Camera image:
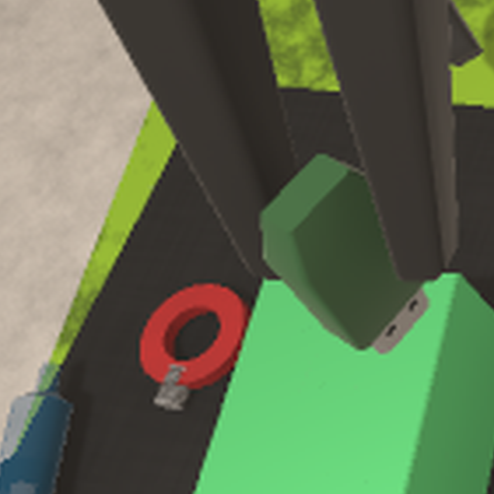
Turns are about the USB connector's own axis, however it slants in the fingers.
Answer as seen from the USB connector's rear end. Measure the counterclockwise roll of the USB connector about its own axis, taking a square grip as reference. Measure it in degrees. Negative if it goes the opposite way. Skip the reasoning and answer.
-30.2
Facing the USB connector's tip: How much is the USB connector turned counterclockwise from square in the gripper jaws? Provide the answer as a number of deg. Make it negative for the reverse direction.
+30.2
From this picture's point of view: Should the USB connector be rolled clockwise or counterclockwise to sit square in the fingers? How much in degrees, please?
counterclockwise, 30.2 deg
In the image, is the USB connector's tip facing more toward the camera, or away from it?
away
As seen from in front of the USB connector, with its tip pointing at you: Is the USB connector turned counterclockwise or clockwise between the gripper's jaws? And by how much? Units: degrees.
counterclockwise, 30.2 deg
